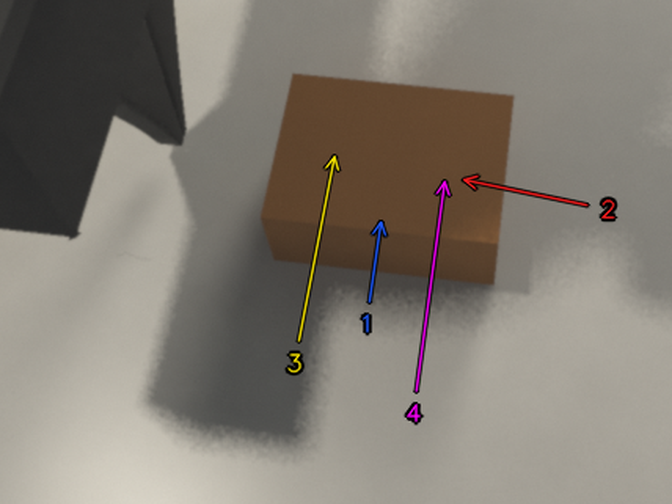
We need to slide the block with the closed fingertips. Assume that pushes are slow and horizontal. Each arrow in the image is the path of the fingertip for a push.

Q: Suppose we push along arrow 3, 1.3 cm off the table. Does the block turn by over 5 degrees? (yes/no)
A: yes
